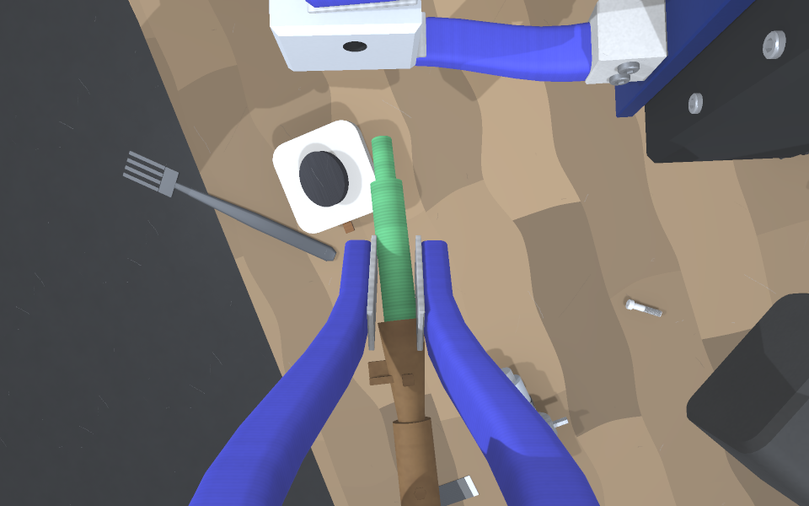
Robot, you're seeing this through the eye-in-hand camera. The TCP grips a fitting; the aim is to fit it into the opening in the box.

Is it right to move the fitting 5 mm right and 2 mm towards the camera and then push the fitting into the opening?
No. That move goes the wrong way. Tilt the fitting's back end 4 degrees left and 7 degrees away from the camera, pivoting on its tip. Move the fitting 5 mm left and 2 mm towards the camera. Then guide it straight in.
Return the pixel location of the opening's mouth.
(355, 46)
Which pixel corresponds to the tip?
(381, 139)
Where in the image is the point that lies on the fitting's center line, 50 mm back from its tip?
(404, 355)
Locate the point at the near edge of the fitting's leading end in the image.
(381, 135)
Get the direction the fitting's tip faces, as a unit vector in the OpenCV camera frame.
[-0.11, -0.98, 0.16]
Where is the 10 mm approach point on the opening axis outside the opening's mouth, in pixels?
(356, 89)
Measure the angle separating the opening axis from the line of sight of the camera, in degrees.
66 degrees
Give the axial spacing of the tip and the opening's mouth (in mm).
21 mm
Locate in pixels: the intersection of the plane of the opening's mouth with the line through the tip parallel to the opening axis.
(378, 50)
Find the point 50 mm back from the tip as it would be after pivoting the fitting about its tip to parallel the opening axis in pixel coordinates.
(388, 354)
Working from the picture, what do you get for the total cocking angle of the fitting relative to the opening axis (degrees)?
8 degrees
